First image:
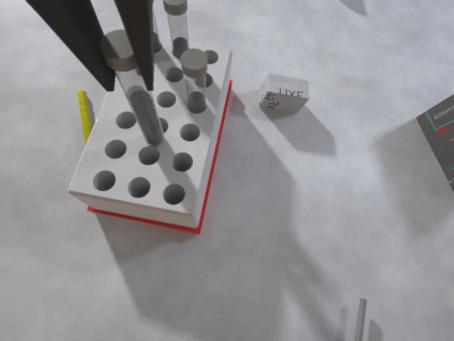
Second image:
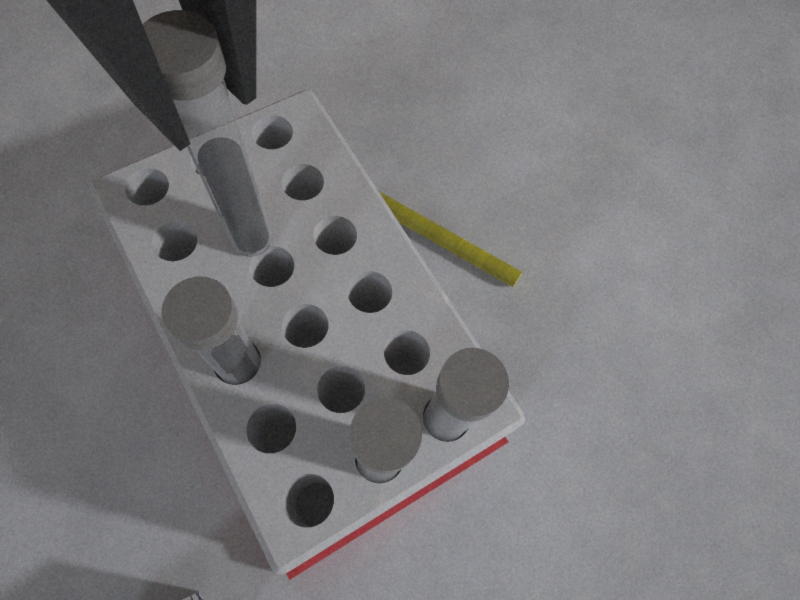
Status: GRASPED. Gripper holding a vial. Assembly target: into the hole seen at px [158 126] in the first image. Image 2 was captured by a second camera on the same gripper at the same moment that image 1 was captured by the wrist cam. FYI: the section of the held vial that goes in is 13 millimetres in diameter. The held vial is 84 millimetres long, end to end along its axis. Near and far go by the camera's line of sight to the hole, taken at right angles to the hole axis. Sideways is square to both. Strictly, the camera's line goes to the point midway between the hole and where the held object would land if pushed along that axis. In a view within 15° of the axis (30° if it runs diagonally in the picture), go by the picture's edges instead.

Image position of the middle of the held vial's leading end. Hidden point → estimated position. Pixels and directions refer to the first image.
[155, 139]
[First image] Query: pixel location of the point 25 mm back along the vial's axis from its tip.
[148, 120]
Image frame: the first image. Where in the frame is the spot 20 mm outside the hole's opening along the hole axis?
[152, 110]
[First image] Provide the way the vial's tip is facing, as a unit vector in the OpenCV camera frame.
[-0.06, 0.36, 0.93]
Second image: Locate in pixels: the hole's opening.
[271, 266]
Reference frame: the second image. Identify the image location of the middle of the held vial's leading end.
[252, 239]
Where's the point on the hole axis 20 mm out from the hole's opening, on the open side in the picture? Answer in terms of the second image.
[262, 238]
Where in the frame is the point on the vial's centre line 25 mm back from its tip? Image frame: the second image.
[237, 200]
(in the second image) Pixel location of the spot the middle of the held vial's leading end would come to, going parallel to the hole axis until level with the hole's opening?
[253, 241]
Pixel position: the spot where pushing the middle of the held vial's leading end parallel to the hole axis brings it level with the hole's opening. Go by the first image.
[155, 140]
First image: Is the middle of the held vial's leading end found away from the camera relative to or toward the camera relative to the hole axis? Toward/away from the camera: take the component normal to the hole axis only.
toward
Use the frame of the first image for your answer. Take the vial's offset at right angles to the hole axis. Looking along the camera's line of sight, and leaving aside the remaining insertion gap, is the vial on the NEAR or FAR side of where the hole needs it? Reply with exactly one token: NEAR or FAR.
NEAR
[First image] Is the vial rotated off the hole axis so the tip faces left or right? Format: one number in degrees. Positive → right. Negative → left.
0
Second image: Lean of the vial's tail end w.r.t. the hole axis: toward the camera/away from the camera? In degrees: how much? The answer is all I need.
0°
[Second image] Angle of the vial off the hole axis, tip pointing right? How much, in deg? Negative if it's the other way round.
0
